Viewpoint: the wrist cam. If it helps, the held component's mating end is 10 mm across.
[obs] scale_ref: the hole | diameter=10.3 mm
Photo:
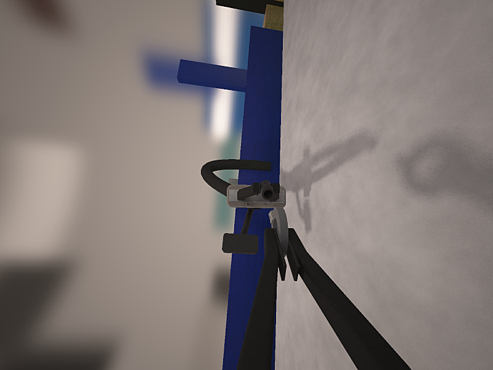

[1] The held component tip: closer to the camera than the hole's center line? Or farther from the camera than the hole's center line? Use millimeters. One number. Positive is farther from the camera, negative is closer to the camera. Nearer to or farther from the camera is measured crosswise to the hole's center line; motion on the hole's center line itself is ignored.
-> 10
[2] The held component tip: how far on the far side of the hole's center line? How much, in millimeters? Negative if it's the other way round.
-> 10
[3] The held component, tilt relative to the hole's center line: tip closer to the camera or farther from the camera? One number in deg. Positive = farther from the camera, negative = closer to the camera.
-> 1
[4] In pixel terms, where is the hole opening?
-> (268,194)
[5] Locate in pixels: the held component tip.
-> (273,214)
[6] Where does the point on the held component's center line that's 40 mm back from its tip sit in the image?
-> (281,240)
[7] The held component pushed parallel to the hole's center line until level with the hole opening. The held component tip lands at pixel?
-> (269,201)
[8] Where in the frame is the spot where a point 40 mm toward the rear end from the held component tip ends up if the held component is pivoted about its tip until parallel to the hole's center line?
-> (281,240)
